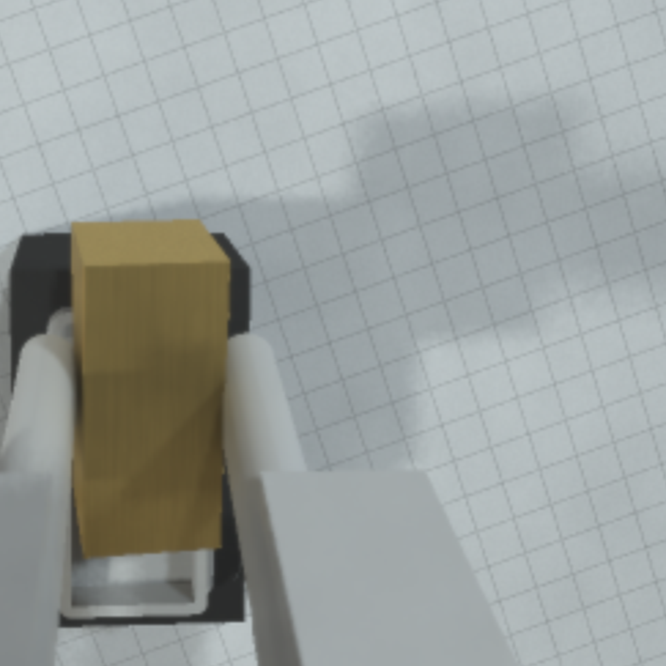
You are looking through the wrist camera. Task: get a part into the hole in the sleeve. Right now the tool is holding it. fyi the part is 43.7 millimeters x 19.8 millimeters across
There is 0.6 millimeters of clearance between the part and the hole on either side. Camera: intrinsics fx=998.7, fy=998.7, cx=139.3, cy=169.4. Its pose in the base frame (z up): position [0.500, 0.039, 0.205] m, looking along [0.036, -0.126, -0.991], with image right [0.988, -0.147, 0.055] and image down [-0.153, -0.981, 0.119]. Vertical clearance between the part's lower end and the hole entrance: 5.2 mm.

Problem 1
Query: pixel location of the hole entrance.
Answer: (133, 478)

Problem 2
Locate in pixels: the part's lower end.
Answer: (134, 353)

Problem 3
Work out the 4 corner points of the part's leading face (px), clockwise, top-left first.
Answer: (71, 222), (199, 219), (192, 474), (72, 481)

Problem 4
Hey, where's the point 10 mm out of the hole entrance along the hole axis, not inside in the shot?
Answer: (136, 505)

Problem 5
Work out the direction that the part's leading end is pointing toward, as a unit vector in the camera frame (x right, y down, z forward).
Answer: [-0.14, -0.22, 0.96]

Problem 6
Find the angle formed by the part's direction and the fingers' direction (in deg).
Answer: 9

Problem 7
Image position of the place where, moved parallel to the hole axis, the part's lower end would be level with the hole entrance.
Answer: (132, 343)

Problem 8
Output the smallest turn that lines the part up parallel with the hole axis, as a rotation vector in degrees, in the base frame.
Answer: [-7, -4, 0]

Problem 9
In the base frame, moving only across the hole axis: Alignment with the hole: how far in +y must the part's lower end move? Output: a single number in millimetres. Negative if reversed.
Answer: -23

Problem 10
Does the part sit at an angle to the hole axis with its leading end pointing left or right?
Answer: left

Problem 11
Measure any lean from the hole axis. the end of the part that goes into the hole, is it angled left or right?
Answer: left

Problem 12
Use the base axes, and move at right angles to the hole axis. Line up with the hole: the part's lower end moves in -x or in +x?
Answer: -x

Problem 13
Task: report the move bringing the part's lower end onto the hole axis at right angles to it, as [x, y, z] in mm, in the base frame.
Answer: [-3.3, -22.8, 0.0]

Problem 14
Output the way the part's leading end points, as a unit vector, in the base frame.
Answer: [-0.07, 0.12, -0.99]

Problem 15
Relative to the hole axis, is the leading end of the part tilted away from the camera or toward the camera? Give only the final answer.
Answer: toward

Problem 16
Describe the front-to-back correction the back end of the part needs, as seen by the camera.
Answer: Leaning toward the camera

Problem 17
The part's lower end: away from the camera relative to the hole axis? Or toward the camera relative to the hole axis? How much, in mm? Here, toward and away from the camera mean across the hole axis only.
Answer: 23 mm toward
